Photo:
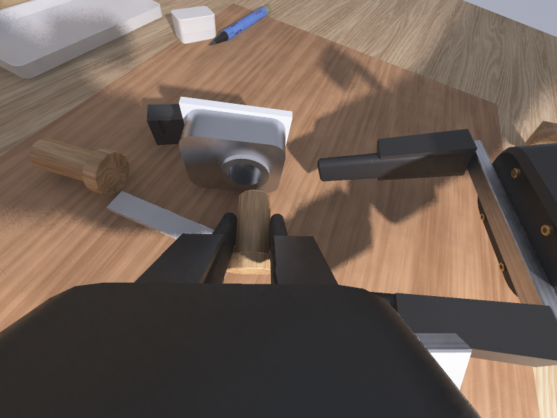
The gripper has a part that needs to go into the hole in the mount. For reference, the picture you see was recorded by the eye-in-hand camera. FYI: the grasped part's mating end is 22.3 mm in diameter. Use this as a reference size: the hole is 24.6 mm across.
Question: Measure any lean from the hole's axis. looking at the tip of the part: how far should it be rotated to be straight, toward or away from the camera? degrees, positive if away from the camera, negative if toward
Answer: +7°
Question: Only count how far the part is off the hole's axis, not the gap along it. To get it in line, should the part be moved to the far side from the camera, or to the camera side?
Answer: To the camera side, 4 mm.
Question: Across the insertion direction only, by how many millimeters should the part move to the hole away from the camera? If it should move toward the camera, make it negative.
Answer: -4 mm
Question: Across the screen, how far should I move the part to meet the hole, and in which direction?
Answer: 8 mm to the left
